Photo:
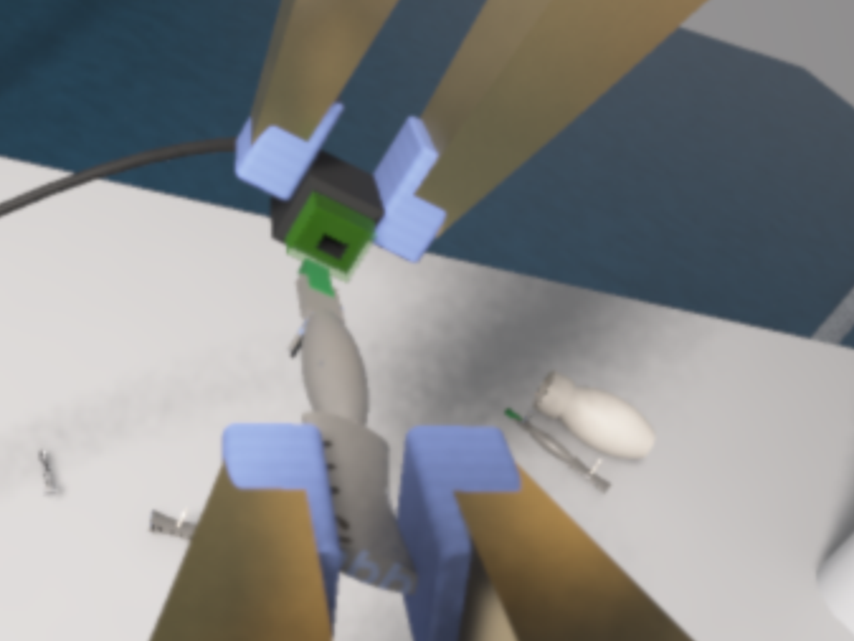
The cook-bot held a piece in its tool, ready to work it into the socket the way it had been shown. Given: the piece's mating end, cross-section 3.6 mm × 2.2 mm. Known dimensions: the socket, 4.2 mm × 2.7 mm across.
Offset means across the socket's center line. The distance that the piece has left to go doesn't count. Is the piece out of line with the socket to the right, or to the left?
left

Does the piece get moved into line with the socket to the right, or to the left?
right

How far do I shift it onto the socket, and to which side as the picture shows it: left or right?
3 mm to the right

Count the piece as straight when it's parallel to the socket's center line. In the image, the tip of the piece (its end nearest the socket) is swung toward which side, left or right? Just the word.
left

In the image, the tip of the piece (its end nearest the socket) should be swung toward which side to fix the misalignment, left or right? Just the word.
right

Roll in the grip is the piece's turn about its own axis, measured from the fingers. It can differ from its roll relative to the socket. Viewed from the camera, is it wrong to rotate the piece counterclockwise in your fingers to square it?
No

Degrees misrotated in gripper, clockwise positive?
+25°
